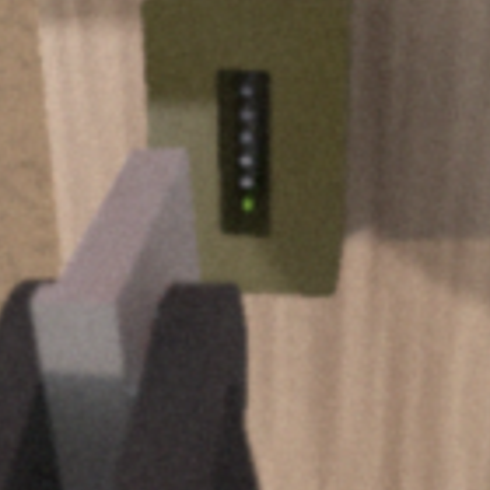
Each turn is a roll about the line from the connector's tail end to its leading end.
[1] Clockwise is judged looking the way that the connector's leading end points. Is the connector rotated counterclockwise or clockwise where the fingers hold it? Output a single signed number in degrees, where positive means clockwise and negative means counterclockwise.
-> 0.0

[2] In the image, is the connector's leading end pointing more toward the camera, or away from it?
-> Away
